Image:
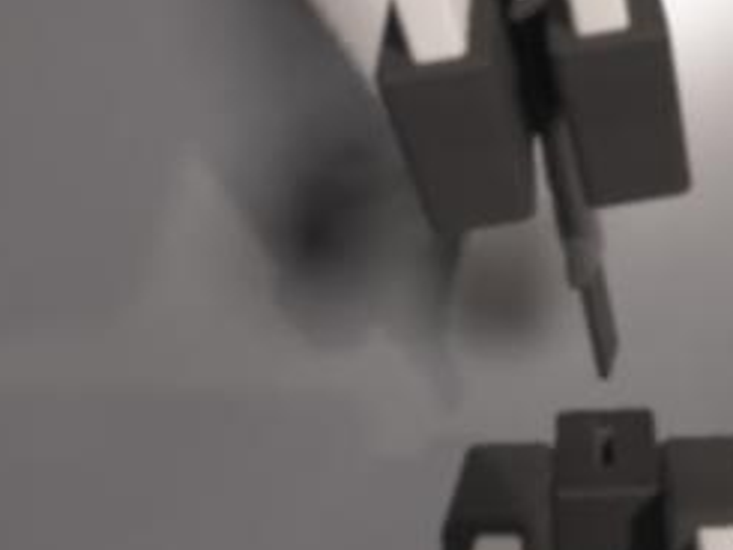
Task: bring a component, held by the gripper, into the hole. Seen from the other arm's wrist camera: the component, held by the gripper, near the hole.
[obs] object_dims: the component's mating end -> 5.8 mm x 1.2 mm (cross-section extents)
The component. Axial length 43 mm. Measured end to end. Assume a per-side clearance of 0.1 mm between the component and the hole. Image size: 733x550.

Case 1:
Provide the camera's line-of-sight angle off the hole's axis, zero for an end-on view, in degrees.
58
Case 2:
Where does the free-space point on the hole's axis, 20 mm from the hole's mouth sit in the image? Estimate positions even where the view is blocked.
x=600, y=266
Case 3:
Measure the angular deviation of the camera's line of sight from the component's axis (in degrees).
50
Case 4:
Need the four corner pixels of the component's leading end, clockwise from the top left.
x=609, y=343, x=619, y=343, x=609, y=380, x=598, y=380
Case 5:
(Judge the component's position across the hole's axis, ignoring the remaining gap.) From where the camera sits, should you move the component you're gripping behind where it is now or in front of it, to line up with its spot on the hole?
In front
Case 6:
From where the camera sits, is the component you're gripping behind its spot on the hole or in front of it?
Behind
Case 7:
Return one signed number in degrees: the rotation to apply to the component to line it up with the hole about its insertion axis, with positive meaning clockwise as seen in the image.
-14
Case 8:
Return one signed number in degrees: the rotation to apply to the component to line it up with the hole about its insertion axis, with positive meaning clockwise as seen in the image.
-14
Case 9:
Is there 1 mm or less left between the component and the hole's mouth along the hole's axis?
no
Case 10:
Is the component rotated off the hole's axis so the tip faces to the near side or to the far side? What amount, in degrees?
14° to the far side
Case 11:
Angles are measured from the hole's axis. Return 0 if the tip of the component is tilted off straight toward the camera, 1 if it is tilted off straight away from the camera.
1
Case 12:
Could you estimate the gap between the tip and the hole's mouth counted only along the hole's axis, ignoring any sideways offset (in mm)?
6
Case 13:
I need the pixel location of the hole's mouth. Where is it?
x=605, y=446
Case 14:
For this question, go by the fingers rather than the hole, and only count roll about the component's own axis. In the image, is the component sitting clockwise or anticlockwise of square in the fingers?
clockwise
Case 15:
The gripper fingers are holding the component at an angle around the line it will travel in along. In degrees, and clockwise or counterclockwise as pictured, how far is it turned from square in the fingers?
14 degrees, clockwise
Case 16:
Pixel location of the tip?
x=609, y=361
